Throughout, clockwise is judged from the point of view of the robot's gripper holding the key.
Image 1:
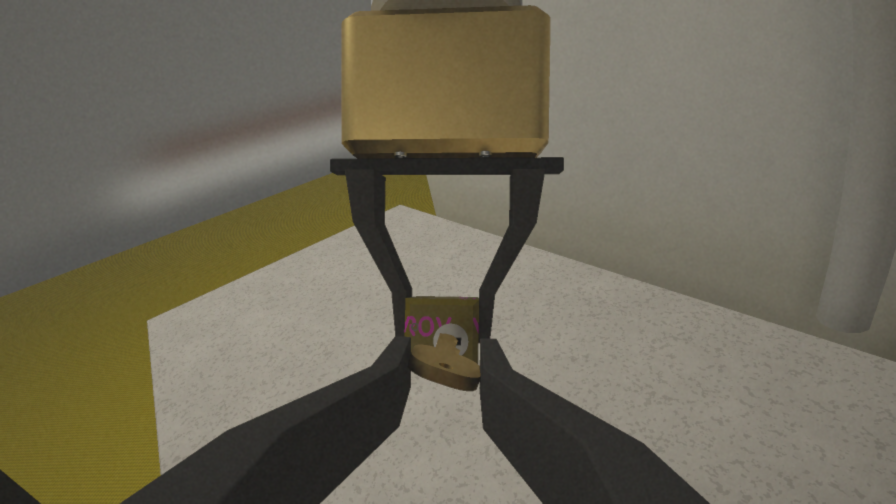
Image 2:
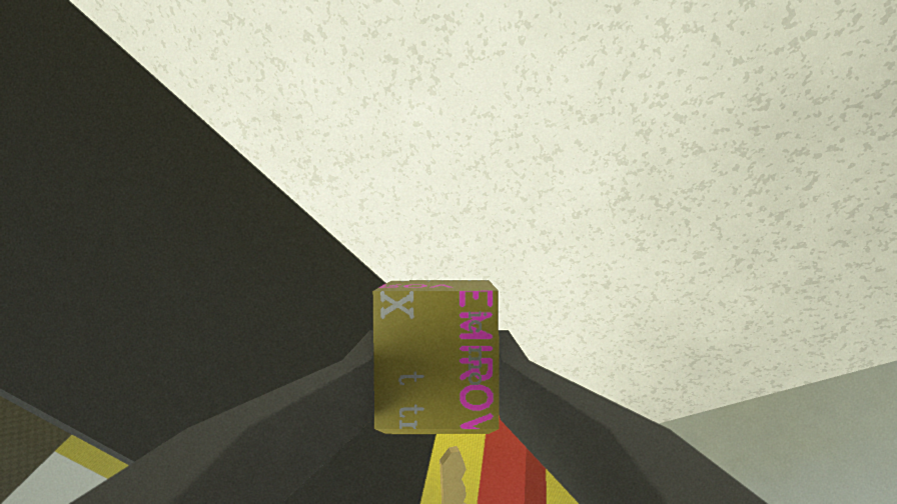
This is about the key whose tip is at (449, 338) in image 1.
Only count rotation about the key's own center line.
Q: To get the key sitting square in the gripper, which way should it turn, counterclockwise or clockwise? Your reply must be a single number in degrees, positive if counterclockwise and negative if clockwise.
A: 17
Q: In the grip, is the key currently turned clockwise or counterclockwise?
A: clockwise
